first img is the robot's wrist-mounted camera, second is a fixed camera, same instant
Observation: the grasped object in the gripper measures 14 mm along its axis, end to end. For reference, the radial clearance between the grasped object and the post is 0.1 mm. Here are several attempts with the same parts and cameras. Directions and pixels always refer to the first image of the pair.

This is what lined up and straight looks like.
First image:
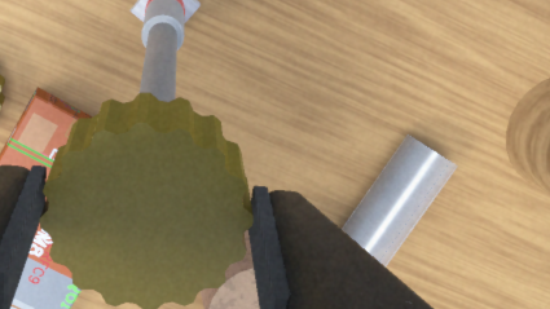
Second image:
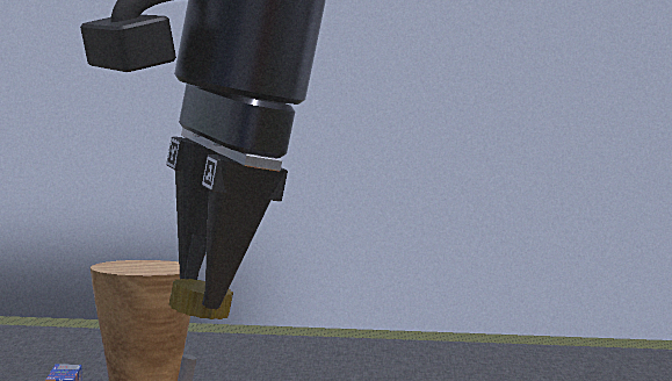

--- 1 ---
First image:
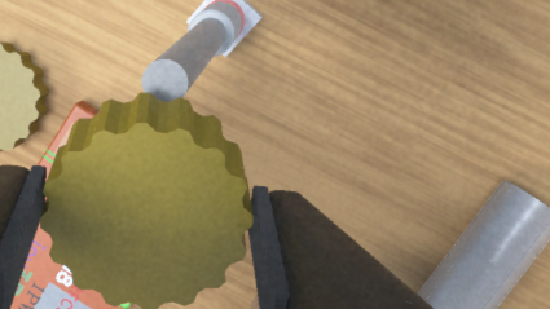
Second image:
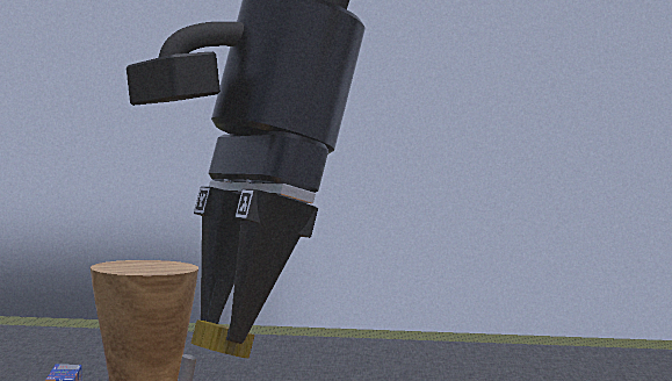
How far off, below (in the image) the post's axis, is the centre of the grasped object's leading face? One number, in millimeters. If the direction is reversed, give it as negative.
+17.1
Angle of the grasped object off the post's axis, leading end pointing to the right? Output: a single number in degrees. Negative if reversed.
-9
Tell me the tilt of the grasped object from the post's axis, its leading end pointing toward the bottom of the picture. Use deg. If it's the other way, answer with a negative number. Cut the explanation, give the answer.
-8
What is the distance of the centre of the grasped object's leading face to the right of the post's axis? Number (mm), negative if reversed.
-1.7
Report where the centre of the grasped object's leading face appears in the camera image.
(149, 183)

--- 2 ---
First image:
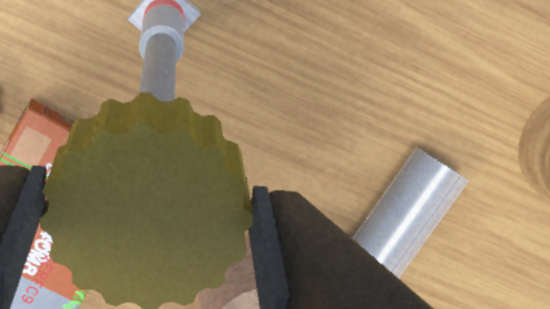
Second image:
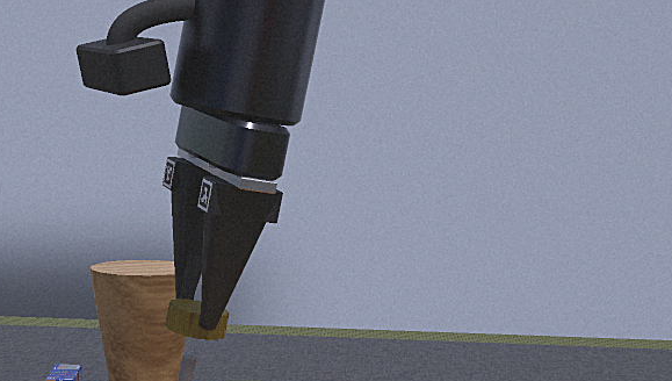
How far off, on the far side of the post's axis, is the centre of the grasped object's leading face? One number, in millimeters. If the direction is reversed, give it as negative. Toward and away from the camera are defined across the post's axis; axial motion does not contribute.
0.0
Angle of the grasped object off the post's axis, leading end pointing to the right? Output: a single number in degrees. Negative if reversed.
0
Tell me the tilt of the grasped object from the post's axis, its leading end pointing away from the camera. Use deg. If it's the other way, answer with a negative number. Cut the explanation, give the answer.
0
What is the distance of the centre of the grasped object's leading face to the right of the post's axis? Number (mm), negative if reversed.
0.0
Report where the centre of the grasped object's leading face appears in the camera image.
(149, 183)

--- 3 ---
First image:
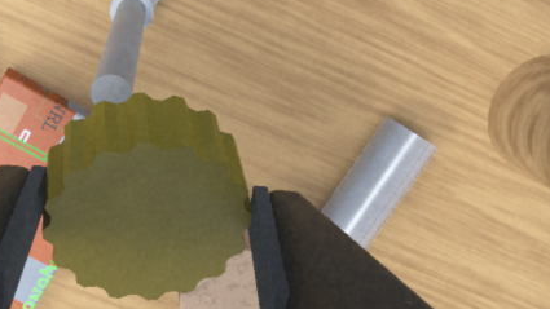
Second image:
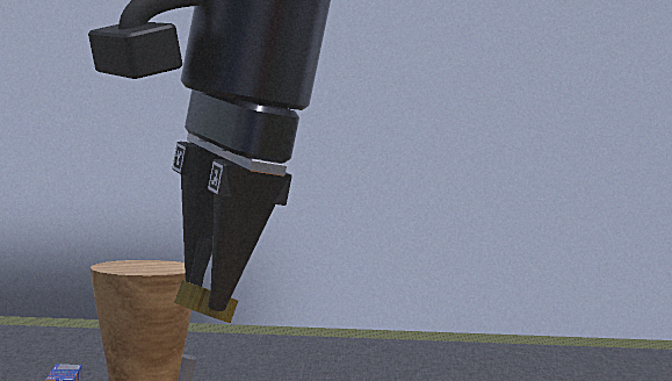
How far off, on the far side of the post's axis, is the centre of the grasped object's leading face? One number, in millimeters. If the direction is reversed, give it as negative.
+4.7
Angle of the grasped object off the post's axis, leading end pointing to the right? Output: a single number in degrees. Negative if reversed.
-8
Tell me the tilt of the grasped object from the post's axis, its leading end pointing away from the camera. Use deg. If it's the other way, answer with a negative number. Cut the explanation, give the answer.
-12
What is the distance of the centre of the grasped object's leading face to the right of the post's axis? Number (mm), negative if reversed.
+8.4
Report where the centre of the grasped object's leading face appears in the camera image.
(143, 174)

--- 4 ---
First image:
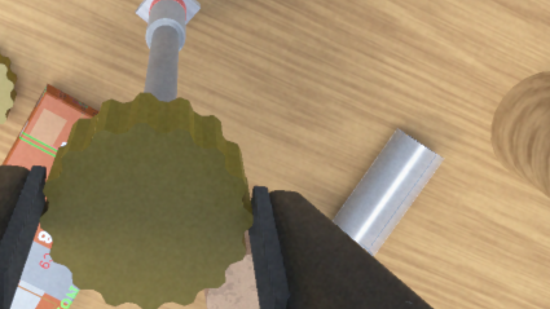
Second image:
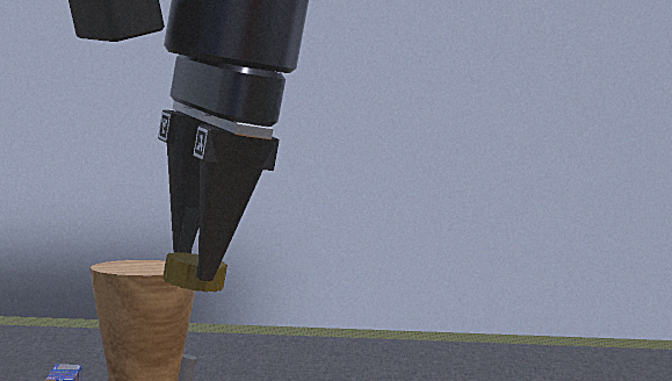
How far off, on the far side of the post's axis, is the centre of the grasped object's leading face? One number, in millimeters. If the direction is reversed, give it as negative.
-6.6
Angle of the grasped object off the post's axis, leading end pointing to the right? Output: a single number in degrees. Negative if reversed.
0
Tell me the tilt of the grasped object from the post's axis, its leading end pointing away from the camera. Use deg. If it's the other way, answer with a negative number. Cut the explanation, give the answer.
+1
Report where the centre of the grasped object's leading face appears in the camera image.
(149, 183)

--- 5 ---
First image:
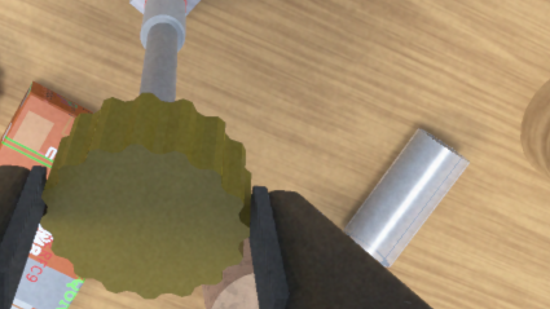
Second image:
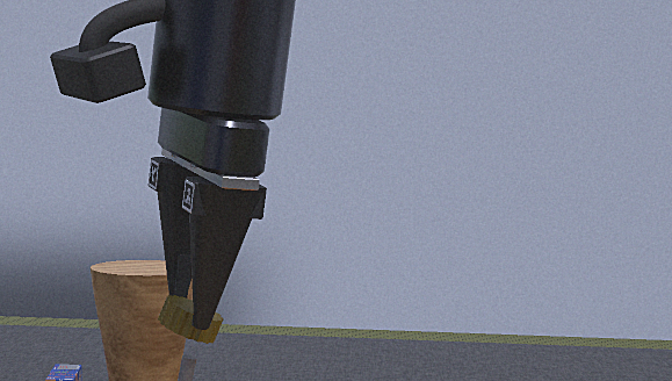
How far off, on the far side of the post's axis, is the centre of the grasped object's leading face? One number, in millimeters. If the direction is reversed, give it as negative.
-4.9
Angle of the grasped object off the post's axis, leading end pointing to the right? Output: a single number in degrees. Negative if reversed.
+4
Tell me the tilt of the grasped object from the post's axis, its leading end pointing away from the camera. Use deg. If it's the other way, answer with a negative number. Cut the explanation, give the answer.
-10
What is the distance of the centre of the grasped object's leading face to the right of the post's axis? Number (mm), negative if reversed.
+0.5
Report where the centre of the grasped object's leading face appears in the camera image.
(152, 173)
